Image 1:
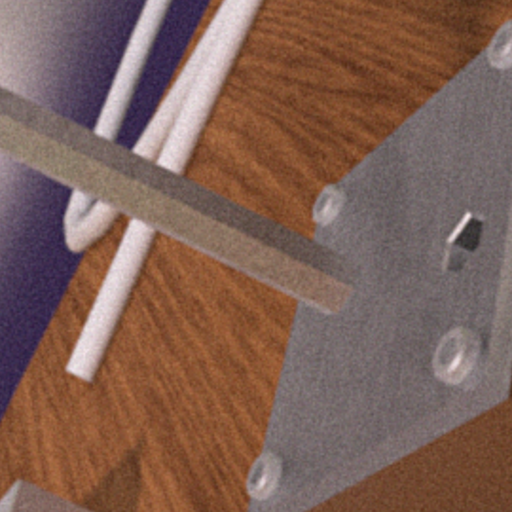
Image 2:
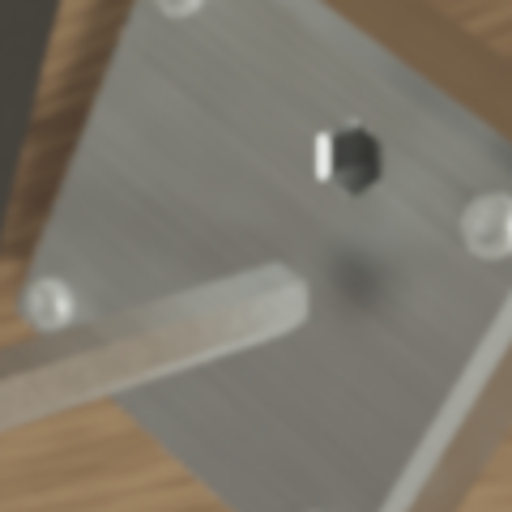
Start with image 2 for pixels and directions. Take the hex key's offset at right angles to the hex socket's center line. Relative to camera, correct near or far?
Near
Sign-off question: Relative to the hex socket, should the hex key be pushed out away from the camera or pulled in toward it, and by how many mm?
In toward the camera, 6.6 mm
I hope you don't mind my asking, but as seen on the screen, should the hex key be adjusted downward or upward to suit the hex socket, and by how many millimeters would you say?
Upward, 9.3 mm
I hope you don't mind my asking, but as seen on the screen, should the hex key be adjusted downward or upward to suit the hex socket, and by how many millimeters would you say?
Upward, 9.3 mm
